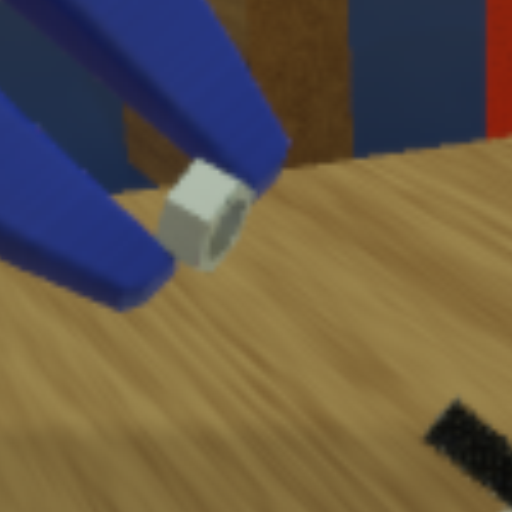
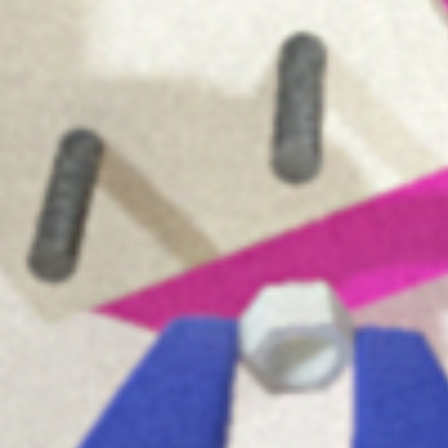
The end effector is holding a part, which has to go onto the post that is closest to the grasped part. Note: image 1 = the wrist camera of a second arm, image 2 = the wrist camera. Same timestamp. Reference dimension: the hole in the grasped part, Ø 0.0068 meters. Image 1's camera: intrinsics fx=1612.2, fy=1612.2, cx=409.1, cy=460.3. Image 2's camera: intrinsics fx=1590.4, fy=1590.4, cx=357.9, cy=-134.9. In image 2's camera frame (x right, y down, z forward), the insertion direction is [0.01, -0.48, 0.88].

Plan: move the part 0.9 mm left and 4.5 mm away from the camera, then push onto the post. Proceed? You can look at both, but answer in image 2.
No. Tilt the part's rear end 9° left and 4° towards the camera, pivoting on its leading end. Then make that move, and slide it straight on.
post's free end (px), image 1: (439, 418)
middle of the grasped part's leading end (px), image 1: (226, 230)
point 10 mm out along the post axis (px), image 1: (363, 356)
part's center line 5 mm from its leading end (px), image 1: (183, 206)
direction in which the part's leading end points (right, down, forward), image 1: [0.86, 0.49, -0.12]
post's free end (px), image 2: (295, 166)
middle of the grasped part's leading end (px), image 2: (294, 317)
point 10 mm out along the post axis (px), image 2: (291, 226)
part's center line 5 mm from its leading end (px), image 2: (300, 359)
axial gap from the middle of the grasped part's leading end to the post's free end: 27.9 mm
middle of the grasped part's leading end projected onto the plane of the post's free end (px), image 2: (305, 135)
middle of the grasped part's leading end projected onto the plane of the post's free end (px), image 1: (442, 407)
